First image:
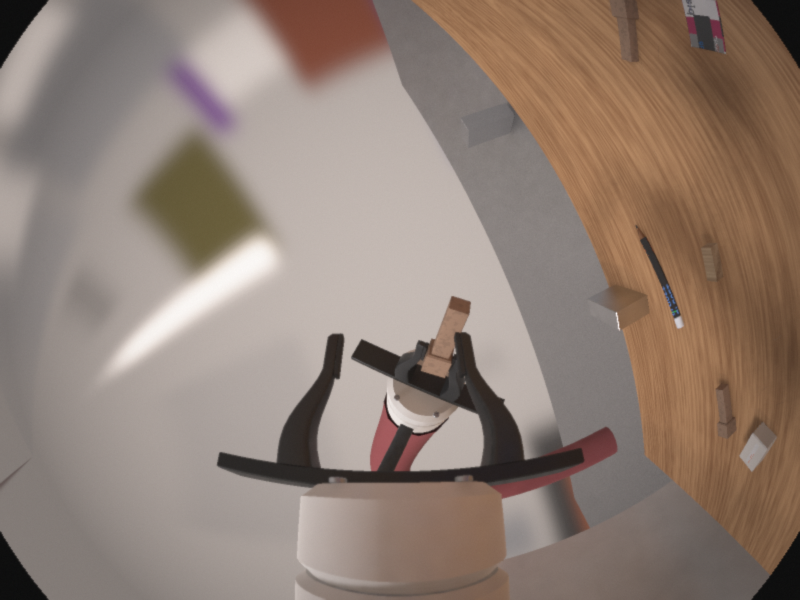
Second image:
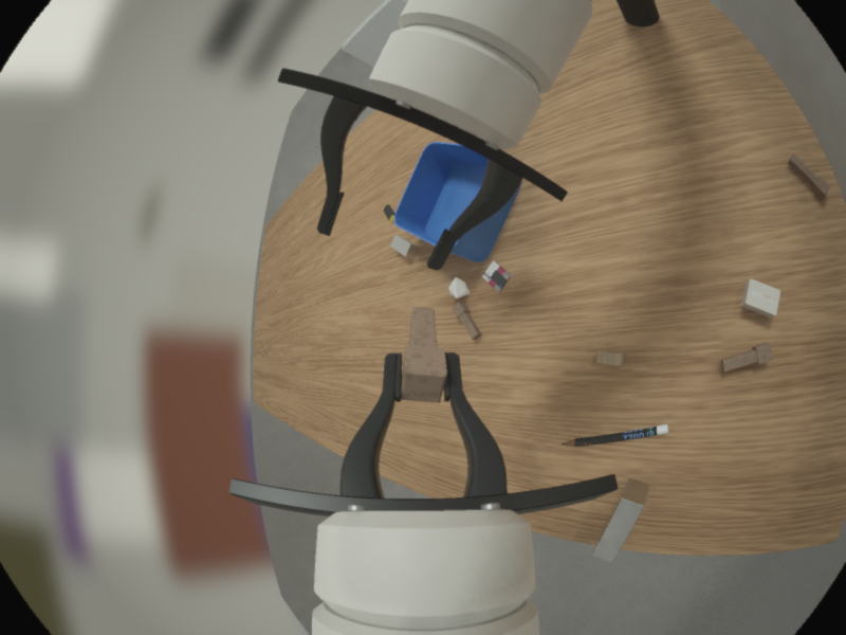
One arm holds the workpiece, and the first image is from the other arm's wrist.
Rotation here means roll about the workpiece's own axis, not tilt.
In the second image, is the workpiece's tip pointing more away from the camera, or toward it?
away
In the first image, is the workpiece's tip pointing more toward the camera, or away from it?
toward
